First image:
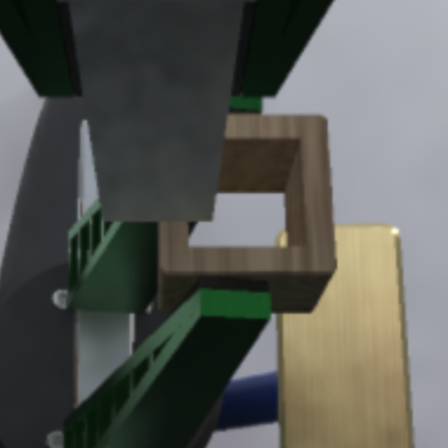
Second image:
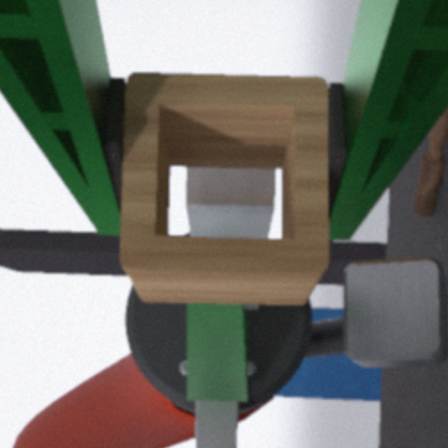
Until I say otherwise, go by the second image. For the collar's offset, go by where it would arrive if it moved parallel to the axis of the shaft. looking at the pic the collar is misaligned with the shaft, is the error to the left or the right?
to the left

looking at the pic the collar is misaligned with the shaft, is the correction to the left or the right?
to the right

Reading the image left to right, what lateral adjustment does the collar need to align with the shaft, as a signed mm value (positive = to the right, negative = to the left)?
+0.6 mm

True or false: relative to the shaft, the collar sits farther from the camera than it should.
False

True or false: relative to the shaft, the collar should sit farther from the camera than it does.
True
